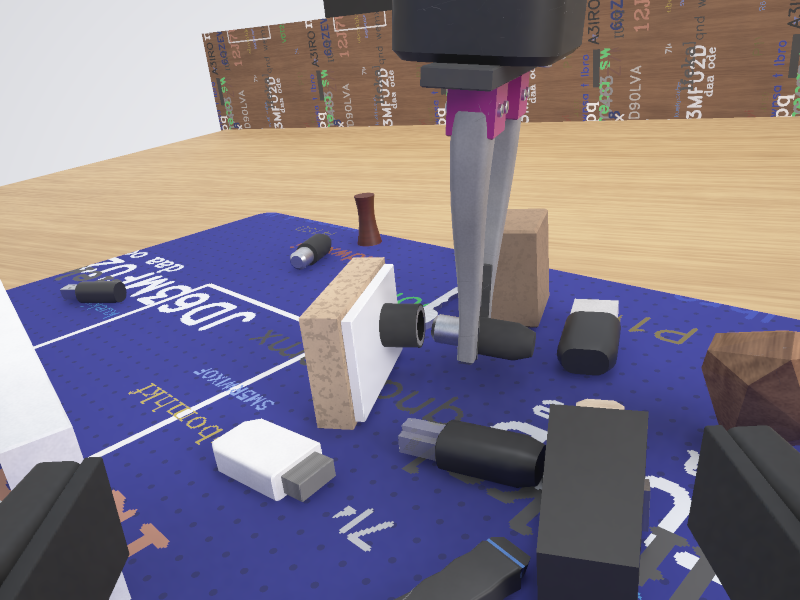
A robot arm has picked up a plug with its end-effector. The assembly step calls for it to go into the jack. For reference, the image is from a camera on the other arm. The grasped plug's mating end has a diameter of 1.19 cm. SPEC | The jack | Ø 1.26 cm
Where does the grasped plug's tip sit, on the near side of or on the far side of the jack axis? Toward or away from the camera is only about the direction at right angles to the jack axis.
Far side
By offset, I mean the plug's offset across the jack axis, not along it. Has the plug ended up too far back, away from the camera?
Yes
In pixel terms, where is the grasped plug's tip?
(434, 327)
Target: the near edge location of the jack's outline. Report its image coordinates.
(417, 325)
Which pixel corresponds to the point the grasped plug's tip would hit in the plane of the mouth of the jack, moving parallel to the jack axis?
(424, 327)
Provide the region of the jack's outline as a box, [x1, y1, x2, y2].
[417, 310, 424, 340]
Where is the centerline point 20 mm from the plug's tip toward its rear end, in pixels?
(480, 335)
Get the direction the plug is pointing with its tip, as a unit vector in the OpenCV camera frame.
[-0.94, -0.15, 0.30]
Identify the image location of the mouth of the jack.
(420, 325)
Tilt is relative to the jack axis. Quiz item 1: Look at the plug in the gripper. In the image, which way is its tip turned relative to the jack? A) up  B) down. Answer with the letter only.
A
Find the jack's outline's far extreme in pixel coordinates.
(424, 325)
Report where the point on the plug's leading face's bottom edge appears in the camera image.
(432, 337)
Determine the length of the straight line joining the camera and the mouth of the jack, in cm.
27.0 cm
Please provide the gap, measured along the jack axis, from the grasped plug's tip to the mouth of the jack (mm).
4.0 mm
